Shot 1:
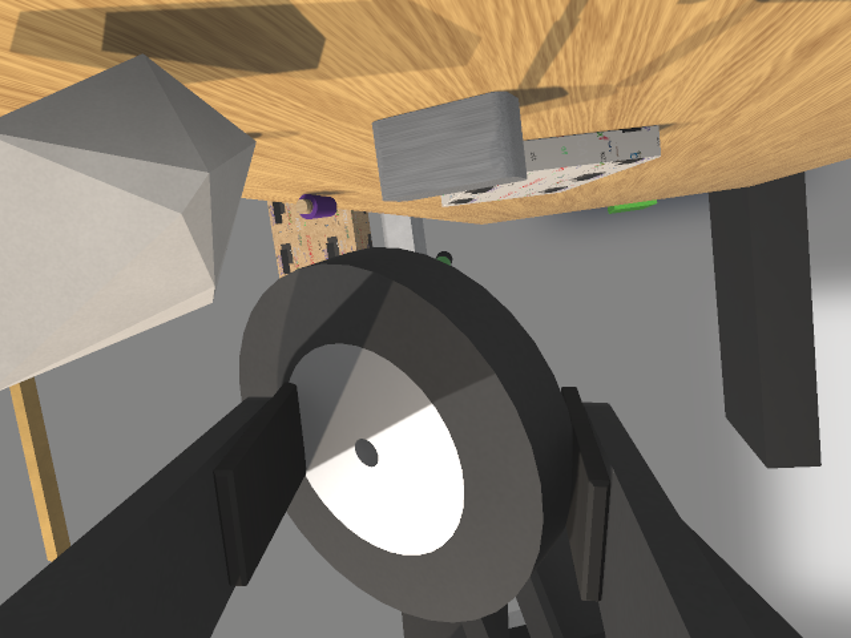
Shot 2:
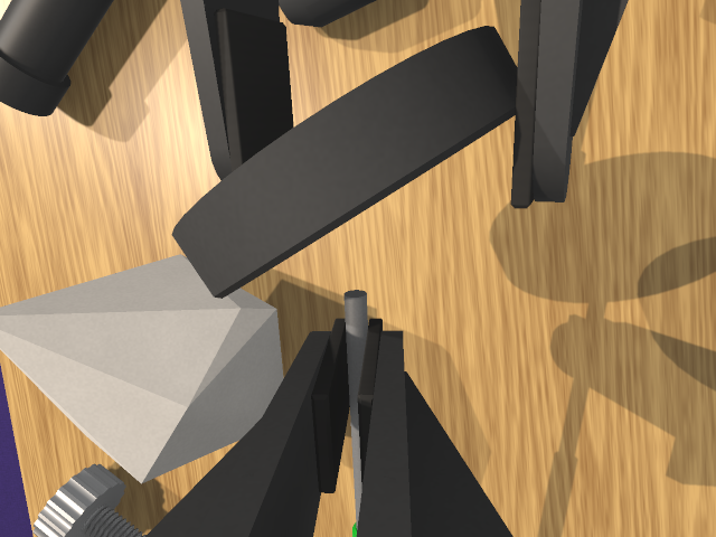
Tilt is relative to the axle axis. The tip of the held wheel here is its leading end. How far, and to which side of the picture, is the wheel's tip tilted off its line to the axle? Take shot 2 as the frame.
30° to the right
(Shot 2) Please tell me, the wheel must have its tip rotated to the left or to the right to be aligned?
To the left.
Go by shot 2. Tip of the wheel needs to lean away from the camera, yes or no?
Yes
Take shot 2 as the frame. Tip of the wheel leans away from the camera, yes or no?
No
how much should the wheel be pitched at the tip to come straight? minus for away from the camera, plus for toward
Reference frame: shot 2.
-10°
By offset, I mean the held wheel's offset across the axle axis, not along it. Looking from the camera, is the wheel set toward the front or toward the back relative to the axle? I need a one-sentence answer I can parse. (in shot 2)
It is set toward the front.
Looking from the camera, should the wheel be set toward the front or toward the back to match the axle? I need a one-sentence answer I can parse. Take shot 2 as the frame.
It should be set toward the back.
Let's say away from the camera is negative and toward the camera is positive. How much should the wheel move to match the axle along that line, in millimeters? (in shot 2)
-1 mm
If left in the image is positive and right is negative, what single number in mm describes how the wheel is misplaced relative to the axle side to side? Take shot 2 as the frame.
-3 mm
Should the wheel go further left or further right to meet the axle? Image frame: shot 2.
left
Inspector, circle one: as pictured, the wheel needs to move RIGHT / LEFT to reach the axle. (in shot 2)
Left
